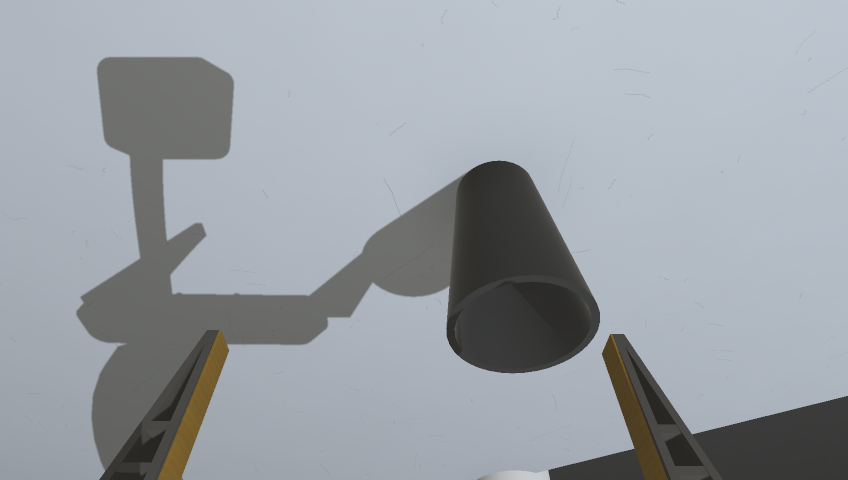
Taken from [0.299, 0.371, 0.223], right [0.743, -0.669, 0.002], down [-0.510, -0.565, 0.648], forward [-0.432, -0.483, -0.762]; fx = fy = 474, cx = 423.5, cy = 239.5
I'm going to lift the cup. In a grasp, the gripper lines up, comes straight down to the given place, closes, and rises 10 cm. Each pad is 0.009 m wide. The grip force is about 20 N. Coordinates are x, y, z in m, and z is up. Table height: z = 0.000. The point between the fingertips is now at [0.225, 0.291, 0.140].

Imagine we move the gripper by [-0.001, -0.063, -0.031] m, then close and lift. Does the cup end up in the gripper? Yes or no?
No
